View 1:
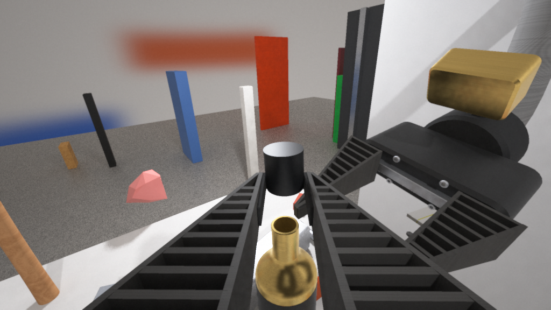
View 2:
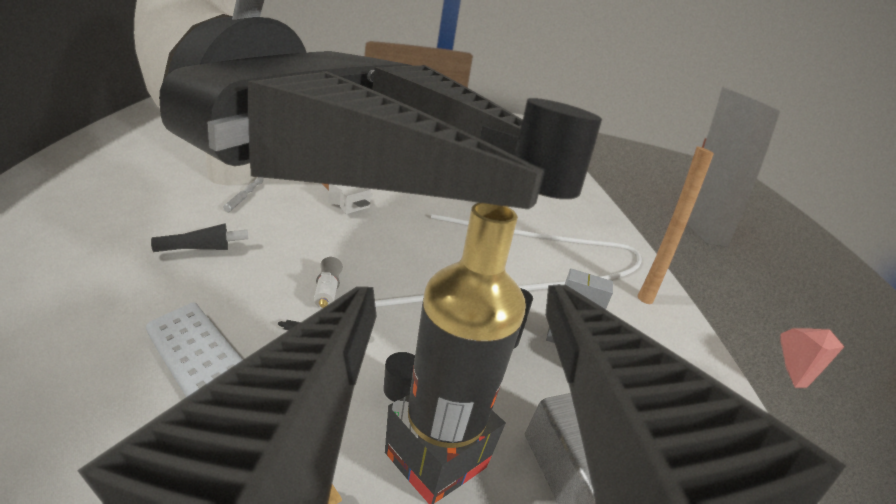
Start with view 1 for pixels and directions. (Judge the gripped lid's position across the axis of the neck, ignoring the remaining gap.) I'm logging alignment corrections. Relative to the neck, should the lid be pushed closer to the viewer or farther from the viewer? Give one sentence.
It should be pushed closer to the viewer.
